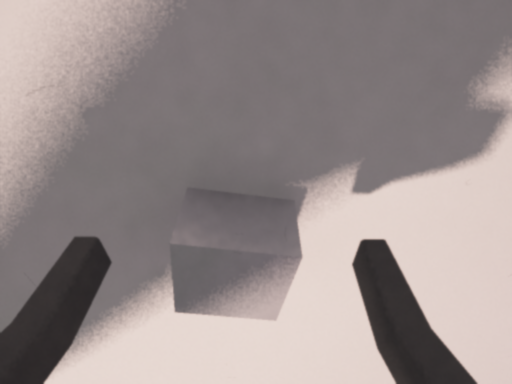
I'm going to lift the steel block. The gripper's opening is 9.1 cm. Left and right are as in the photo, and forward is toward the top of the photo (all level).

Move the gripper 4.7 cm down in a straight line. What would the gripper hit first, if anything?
The table
